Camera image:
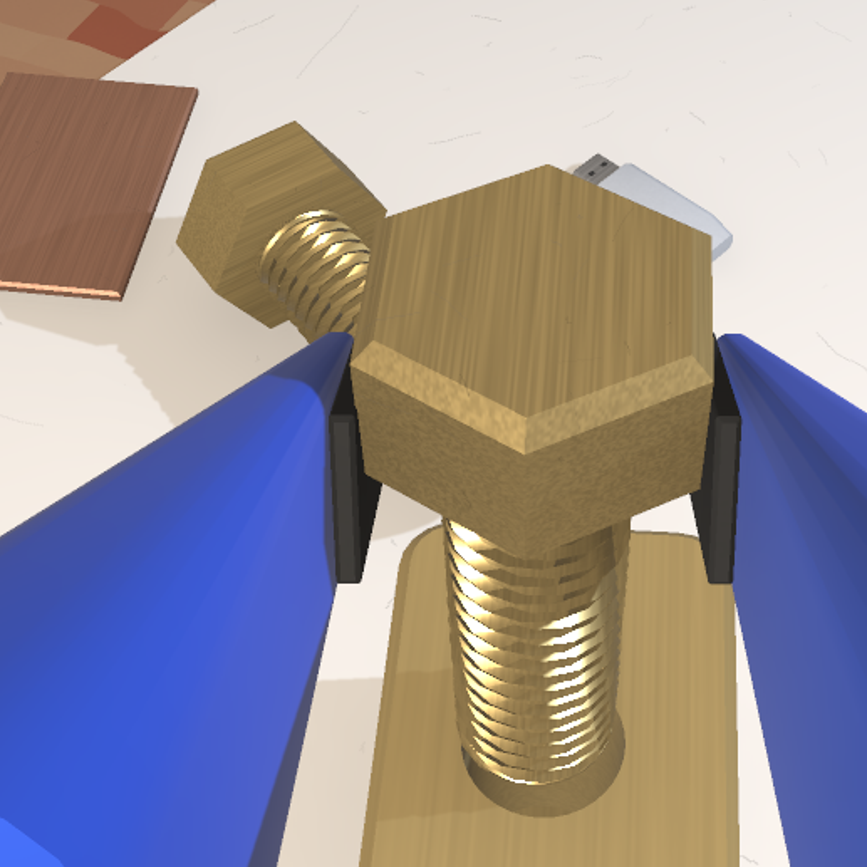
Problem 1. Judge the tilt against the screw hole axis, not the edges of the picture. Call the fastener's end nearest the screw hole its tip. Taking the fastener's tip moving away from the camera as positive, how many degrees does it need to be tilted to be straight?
2°

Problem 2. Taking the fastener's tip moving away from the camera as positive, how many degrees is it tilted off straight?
-2°

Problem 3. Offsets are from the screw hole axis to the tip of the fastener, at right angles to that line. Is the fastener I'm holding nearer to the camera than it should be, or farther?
It's farther than it should be.

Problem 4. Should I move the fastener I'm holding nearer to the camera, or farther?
I should move it nearer.

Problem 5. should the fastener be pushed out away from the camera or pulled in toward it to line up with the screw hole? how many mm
pulled in toward the camera, 1.3 mm

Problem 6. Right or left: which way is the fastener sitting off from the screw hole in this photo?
left

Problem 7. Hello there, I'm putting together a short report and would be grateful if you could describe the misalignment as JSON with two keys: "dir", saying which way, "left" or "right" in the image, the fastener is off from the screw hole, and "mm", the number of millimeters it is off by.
{"dir": "left", "mm": 1.0}

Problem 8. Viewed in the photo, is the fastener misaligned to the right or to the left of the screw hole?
Left
